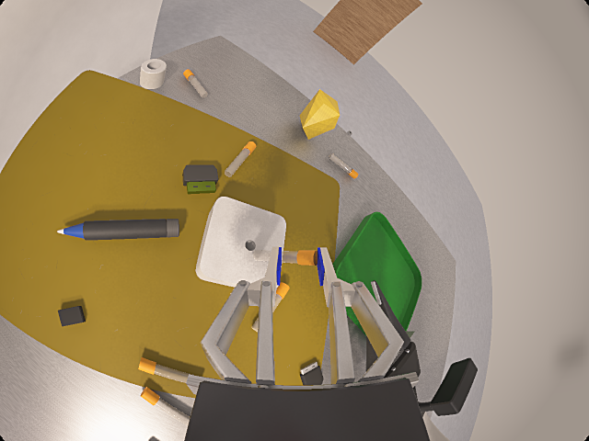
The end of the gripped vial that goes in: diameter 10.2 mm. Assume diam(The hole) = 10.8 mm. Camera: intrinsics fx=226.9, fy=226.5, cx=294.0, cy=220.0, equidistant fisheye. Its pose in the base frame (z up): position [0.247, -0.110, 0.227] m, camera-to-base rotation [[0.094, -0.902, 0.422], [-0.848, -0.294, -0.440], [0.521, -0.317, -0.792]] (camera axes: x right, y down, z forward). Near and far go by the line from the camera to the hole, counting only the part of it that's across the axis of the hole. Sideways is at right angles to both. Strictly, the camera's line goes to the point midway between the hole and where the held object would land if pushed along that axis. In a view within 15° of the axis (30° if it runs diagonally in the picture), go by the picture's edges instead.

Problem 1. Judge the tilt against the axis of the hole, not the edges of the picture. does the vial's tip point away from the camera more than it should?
no
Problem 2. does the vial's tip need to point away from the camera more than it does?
yes
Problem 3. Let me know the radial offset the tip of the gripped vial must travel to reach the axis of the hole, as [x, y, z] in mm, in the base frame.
[8.7, 6.1, 0.0]
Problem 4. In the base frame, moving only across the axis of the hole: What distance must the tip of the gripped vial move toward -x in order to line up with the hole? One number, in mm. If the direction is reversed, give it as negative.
-9
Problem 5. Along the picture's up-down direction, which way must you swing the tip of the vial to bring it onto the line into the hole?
Downward
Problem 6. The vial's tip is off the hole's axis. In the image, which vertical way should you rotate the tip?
Down
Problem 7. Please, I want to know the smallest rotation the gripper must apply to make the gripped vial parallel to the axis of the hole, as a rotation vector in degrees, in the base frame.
[-34, 5, 0]
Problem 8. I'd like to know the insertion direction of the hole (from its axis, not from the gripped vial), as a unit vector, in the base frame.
[0.00, 0.00, -1.00]
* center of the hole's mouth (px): [250, 245]
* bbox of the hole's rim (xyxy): [245, 239, 255, 250]
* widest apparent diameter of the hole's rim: 11 px
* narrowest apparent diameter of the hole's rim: 10 px
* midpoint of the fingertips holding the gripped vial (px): [299, 254]
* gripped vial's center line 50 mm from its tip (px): [305, 257]
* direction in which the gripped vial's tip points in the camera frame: [-0.90, 0.03, 0.44]
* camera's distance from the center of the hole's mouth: 21.6 cm
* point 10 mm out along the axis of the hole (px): [254, 242]
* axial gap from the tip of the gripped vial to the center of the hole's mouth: 3 mm
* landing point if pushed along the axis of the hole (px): [254, 255]
